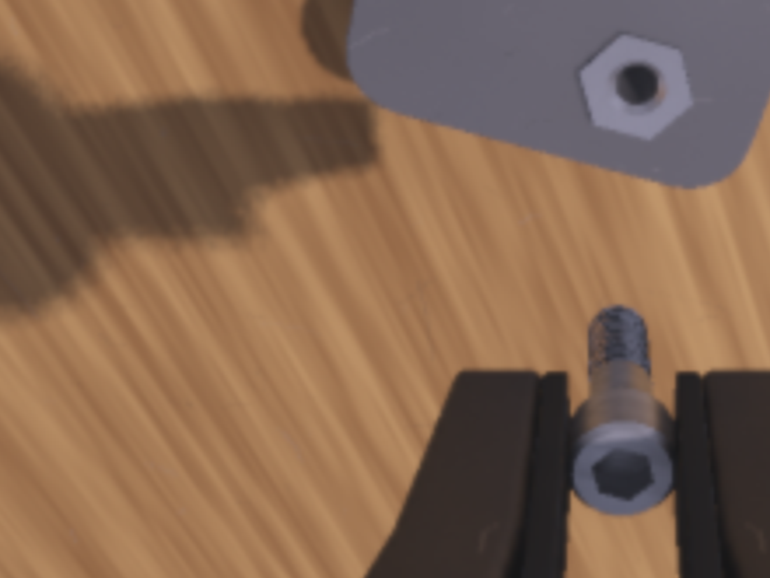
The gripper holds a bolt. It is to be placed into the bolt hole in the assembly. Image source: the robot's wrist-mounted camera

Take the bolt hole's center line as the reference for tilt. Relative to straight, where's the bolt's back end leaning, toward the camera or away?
It's leaning toward the camera.
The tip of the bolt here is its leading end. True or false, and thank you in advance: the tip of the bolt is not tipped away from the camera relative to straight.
False
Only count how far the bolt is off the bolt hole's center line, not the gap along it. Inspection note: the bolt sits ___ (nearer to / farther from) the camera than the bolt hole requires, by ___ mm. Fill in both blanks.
Nearer to, 1.2 mm
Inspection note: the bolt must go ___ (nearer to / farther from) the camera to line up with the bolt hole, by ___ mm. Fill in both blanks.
Farther from, 1.2 mm
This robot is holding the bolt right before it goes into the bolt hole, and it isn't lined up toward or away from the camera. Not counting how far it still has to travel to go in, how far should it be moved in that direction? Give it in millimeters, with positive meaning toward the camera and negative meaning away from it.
-1.2 mm
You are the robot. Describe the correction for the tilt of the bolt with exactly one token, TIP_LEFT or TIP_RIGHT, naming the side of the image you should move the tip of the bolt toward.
TIP_RIGHT
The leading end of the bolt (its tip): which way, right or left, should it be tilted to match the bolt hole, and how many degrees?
Right, 2°
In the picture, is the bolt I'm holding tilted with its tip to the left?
Yes
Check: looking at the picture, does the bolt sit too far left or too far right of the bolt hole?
Too far left
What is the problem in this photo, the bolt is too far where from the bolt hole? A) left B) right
A
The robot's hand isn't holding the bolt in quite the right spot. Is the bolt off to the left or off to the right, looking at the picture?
It's off to the left.
